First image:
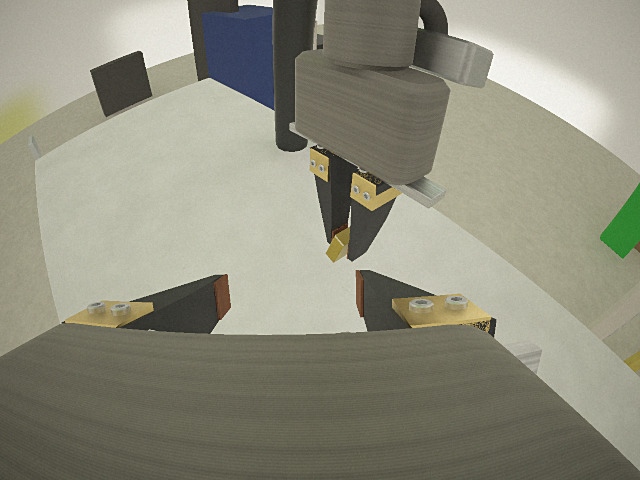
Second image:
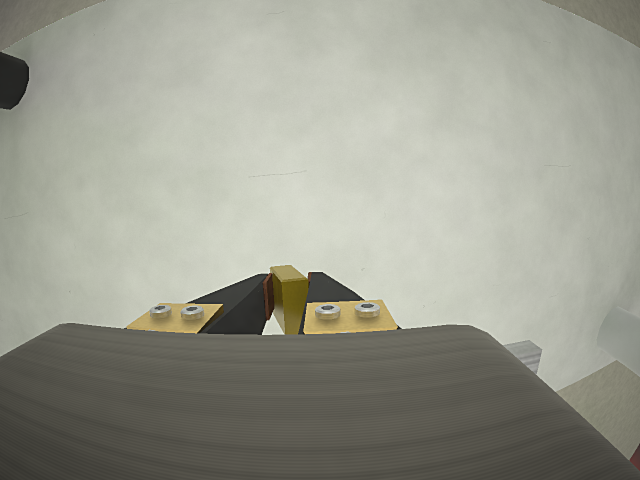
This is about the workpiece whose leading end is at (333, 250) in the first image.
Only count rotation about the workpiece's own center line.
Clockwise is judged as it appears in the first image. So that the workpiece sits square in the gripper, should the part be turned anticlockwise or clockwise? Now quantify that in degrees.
Anticlockwise, 19 deg

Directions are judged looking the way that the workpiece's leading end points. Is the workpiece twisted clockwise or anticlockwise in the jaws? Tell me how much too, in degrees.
Anticlockwise, 19 deg

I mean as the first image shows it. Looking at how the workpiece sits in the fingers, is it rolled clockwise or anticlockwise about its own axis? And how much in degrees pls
Clockwise, 19 deg

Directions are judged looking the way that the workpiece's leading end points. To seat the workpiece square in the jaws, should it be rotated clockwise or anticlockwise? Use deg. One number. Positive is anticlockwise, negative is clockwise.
-19
